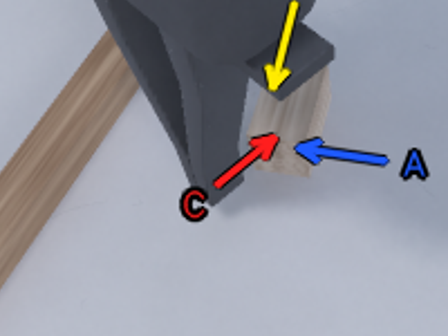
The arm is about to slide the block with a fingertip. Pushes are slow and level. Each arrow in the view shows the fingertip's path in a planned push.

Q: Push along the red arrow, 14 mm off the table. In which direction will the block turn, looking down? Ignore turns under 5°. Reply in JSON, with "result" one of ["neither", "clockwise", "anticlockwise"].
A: {"result": "neither"}
